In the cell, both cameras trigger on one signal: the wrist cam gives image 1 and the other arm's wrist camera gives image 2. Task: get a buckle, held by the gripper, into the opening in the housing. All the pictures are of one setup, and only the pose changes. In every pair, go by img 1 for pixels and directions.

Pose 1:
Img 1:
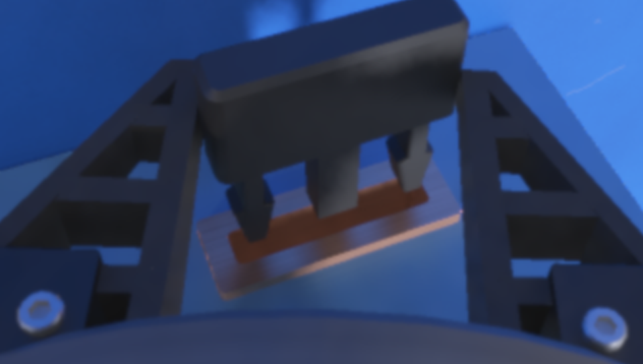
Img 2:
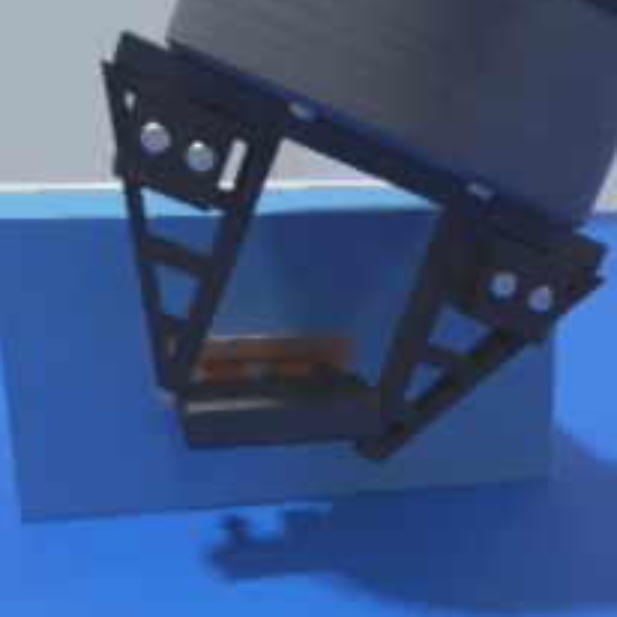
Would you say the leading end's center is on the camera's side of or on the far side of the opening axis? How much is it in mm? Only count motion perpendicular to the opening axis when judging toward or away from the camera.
0.2 mm to the far side
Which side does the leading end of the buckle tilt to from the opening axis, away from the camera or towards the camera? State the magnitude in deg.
0.2 deg away
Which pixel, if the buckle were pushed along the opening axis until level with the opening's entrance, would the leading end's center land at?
(330, 215)
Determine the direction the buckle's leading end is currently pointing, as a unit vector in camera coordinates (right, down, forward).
[-0.04, 0.64, 0.77]
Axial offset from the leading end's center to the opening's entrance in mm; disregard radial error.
4.4 mm

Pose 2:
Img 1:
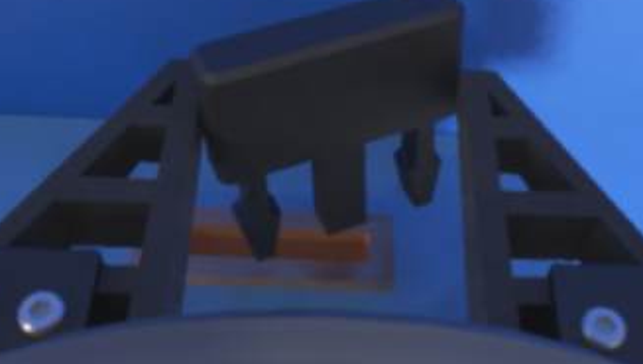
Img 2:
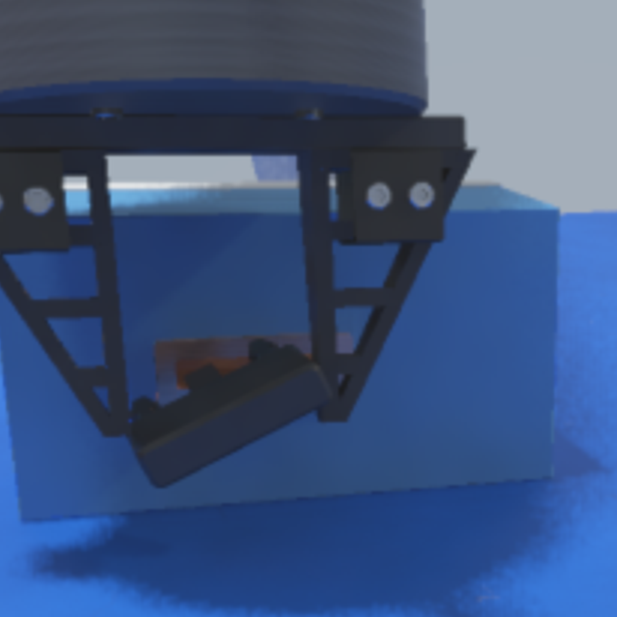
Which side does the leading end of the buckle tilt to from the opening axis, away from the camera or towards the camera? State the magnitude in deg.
0.3 deg away
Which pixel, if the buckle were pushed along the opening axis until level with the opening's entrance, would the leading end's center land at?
(338, 245)
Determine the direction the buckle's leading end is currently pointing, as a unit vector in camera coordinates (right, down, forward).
[0.02, 0.76, 0.65]
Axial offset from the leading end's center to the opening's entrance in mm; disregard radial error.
6.1 mm
